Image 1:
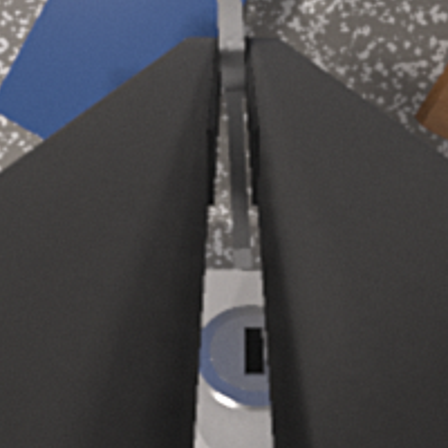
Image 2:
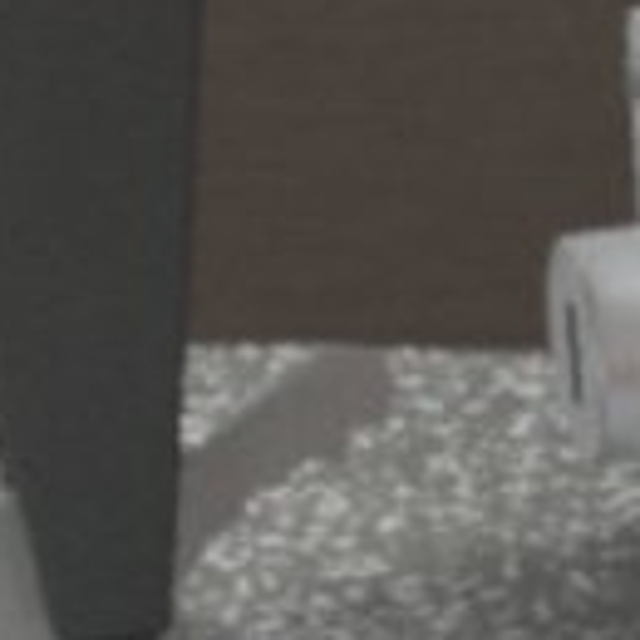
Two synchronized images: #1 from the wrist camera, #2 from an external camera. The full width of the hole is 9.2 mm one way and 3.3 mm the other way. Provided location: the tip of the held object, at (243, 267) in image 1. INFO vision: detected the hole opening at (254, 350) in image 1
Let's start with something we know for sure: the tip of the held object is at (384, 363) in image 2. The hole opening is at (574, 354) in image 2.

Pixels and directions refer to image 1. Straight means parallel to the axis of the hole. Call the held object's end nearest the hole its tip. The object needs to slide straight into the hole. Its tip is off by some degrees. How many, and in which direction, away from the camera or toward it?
30 degrees, toward the camera.

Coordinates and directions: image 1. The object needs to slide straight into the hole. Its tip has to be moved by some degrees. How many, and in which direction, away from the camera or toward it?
30 degrees, away from the camera.

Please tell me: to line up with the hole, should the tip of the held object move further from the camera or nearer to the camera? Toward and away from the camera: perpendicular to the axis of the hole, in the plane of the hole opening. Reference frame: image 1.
further

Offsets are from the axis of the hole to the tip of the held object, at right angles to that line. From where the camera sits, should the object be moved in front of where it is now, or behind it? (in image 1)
behind

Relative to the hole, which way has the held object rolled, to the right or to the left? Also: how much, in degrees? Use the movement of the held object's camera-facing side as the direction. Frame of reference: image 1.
right, 1°

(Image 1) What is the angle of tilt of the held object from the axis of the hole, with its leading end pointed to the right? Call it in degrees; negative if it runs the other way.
4

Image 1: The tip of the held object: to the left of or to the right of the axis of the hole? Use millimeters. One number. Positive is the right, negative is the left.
-1.8

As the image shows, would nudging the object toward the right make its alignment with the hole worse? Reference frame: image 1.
No
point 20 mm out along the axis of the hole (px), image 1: (255, 241)
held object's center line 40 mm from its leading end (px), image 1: (230, 18)
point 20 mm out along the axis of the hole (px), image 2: (347, 385)
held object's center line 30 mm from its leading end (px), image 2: (109, 581)
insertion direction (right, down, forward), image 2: [0.98, -0.15, 0.11]
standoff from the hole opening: 16.9 mm
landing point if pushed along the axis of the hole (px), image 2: (577, 337)
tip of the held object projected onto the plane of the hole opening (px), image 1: (242, 360)
